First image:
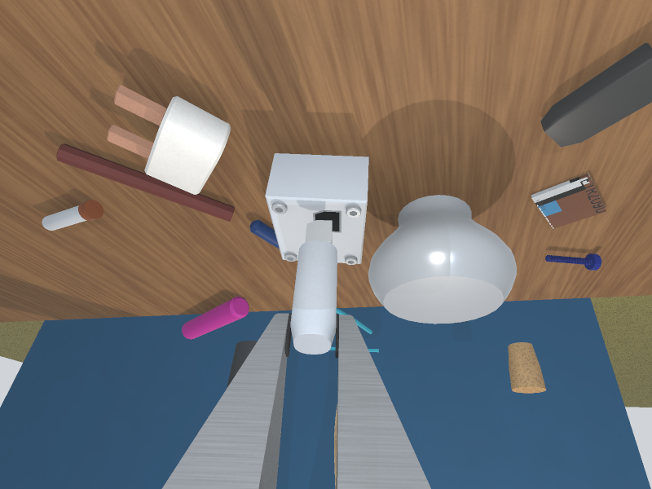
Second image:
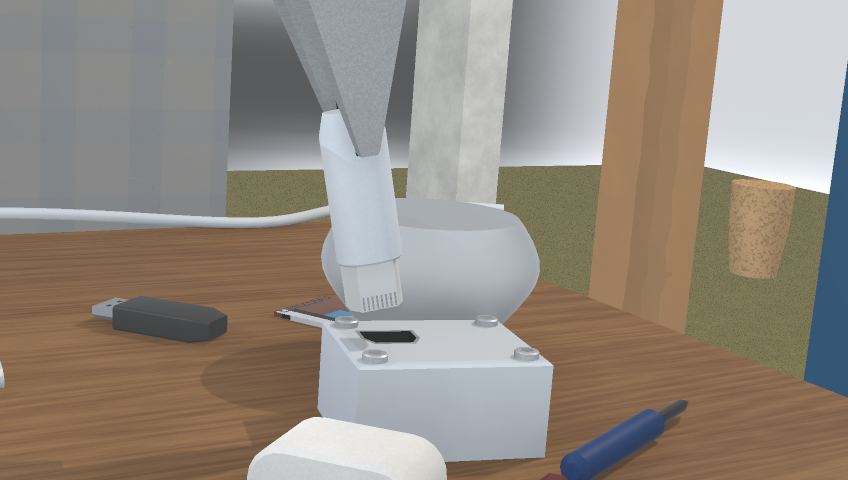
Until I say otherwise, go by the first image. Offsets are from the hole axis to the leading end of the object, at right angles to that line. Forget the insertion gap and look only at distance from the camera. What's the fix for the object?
Move it away from the camera.
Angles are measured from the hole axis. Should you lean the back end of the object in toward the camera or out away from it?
away
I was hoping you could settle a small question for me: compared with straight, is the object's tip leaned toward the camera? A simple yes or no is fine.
No
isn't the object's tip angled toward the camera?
no
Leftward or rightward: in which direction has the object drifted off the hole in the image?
Leftward
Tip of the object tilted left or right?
Left
